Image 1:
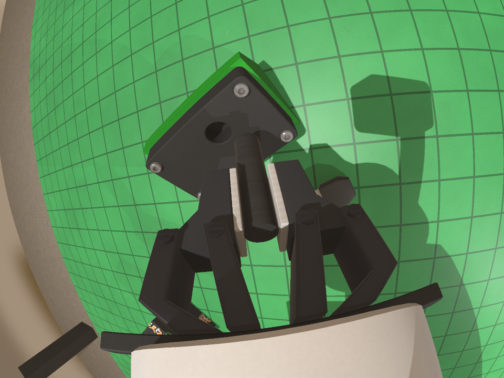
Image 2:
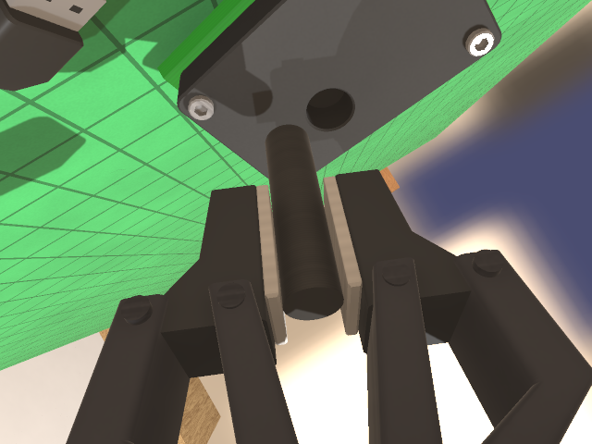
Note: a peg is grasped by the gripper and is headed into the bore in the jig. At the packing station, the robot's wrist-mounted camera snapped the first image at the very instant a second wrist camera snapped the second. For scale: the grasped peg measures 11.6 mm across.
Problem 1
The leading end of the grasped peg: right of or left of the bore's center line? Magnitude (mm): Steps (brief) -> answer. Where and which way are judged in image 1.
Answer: Leading end at (246,142), bore at (218,133)
Gap along the axis ≈ 11.2 mm
Pushed straight in, it lands at (244,129)
Its miss has a component of 26.3 px right
Scale that way ≈ 2.01 px/mm
Offset = 26.3 / 2.01 = 13.1 mm
=> 13.1 mm right
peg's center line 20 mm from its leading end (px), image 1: (251,172)
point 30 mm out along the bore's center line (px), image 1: (219,175)
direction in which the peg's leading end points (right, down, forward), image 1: [-0.11, -0.74, 0.66]
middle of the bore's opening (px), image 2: (329,110)
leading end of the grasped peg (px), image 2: (287,142)
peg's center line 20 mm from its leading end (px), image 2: (295,196)
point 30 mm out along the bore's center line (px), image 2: (350,184)
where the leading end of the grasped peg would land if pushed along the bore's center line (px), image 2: (283,117)
